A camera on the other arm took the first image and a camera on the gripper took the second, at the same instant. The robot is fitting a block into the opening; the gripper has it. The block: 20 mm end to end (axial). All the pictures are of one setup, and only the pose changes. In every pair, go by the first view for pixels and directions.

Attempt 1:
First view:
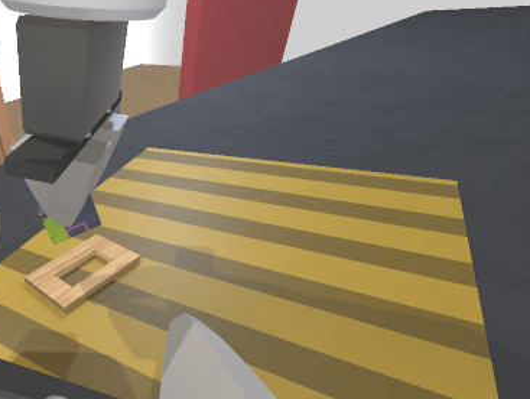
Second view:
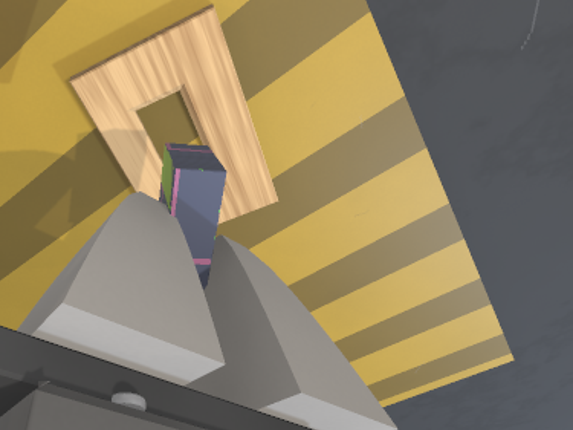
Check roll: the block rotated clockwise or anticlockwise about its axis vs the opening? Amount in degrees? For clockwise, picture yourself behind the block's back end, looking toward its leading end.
clockwise, 31 deg
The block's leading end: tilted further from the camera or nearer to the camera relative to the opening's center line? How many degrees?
further, 2 deg
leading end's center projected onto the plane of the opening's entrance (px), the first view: (81, 271)

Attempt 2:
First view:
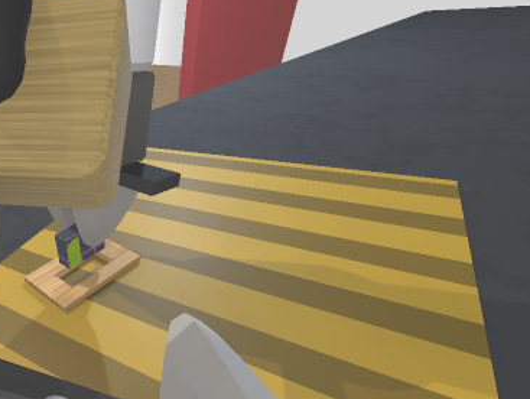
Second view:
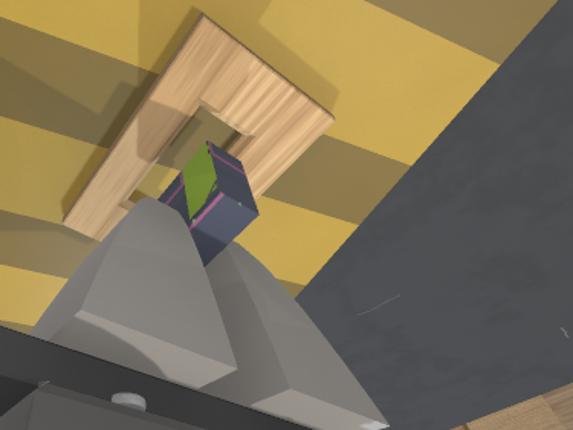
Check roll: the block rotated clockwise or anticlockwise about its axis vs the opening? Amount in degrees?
0 deg
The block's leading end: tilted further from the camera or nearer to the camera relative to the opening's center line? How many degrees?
0 deg
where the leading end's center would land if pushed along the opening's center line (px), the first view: (84, 267)

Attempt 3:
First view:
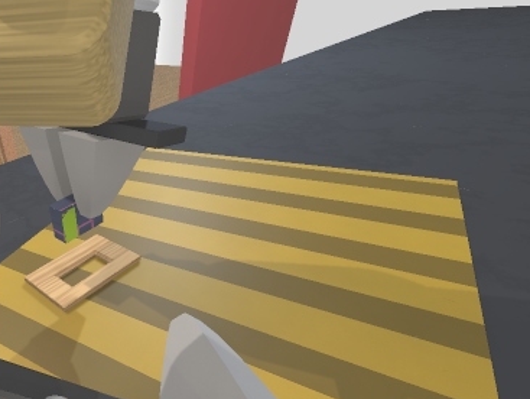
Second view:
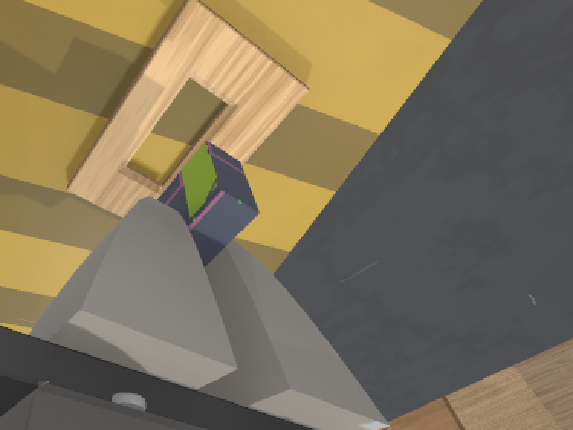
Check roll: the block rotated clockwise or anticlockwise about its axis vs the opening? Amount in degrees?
0 deg
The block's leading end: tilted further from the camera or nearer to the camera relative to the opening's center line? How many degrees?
0 deg
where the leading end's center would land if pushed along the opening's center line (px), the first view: (84, 267)

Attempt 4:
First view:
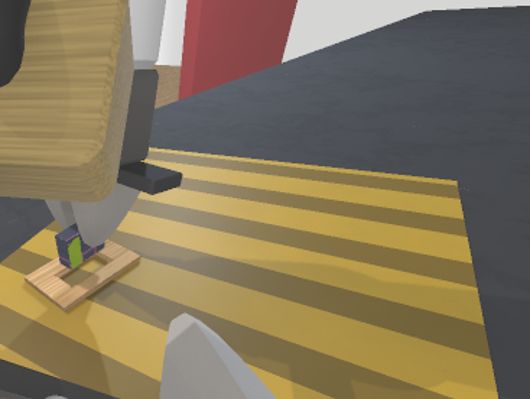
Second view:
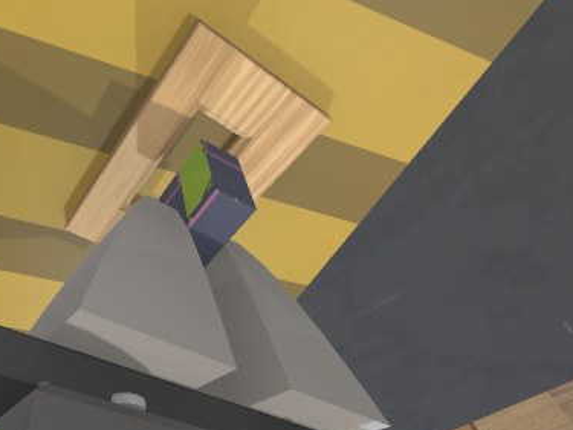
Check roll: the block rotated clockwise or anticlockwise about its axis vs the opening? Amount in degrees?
anticlockwise, 3 deg
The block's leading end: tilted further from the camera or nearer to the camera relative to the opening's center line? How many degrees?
0 deg
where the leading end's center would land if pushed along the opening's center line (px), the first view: (84, 269)
